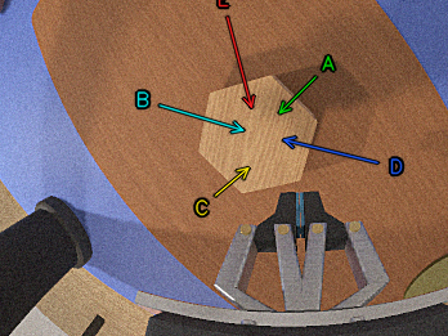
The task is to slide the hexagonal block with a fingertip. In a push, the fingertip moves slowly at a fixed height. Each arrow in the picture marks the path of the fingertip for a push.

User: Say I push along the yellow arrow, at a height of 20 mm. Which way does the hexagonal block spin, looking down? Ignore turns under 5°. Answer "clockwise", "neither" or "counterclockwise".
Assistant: counterclockwise
